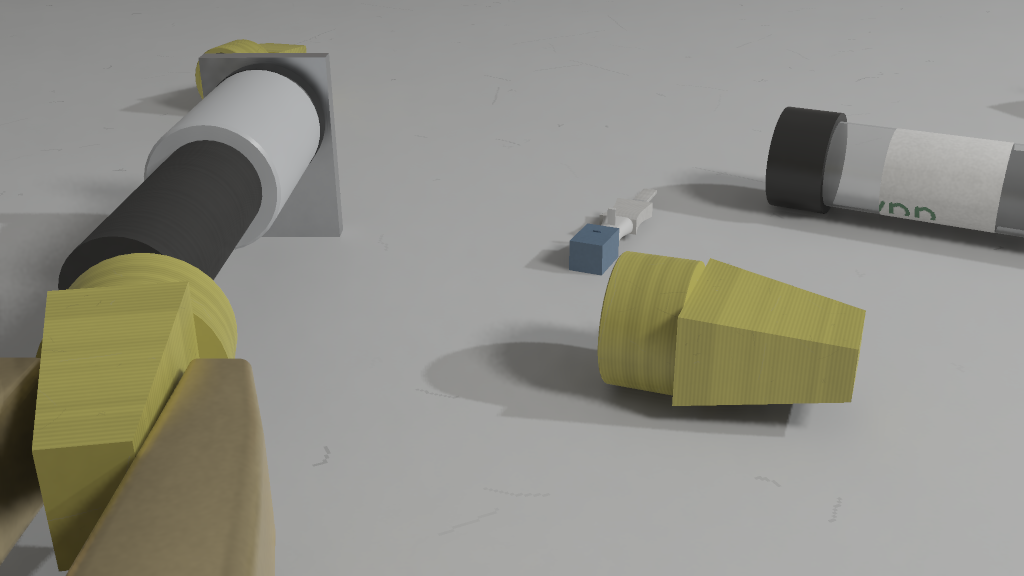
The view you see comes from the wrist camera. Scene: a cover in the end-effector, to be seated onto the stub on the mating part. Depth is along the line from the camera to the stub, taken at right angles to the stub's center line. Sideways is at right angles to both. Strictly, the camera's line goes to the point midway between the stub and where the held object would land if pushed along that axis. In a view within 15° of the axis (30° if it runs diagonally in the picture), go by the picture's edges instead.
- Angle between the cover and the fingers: 11°
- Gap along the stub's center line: 11.4 mm
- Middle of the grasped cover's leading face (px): (148, 332)
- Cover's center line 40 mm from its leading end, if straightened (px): (27, 501)
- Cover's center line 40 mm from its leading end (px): (98, 495)
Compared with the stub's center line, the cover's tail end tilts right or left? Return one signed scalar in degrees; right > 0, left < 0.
8
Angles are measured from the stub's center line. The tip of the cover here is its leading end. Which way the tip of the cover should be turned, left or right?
It should be turned to the right.
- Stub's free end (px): (123, 296)
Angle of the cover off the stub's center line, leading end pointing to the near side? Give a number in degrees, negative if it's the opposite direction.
-7
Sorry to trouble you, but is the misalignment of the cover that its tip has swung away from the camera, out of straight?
Yes
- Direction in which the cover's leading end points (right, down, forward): [-0.17, -0.40, 0.90]
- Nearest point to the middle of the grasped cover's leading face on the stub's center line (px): (95, 330)
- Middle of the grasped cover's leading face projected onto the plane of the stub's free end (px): (173, 297)
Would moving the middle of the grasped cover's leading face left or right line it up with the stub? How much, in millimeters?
Left, 5.9 mm
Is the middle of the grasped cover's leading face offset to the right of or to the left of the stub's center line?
Right
